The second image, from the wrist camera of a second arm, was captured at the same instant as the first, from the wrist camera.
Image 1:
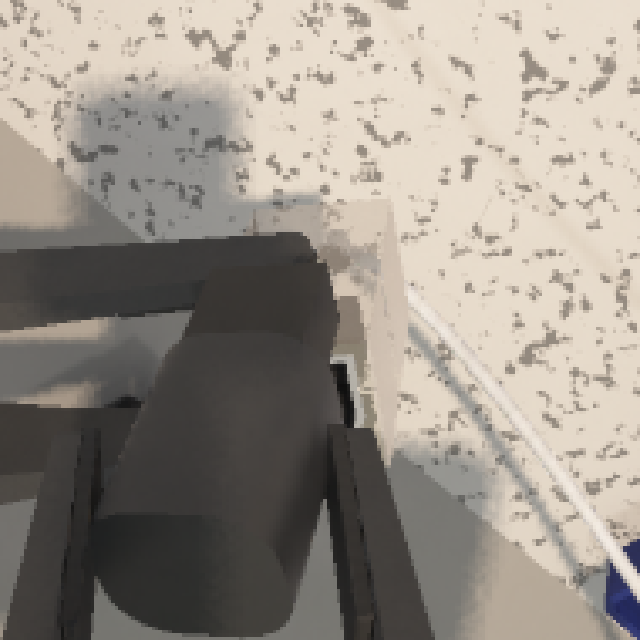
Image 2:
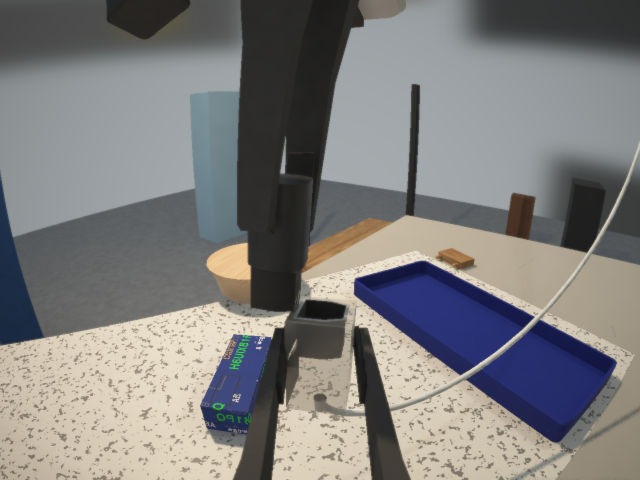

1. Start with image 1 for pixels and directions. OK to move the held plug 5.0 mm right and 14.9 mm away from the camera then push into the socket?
No. Tilt the held plug's rear end 2.2° right and 4.5° toward the camera, pivoting on its tip. Then make that move, and guide it straight in.
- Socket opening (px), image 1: (298, 410)
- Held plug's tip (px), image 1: (281, 311)
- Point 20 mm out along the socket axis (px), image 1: (271, 520)
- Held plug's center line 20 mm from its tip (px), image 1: (241, 426)
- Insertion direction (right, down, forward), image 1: [0.19, -0.43, 0.88]
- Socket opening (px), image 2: (323, 309)
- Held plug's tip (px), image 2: (277, 301)
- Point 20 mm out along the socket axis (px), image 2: (324, 250)
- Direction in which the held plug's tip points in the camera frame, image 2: [-0.07, 0.96, 0.29]
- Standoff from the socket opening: 0.8 mm
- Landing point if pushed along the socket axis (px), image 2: (277, 304)
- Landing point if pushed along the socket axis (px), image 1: (282, 307)
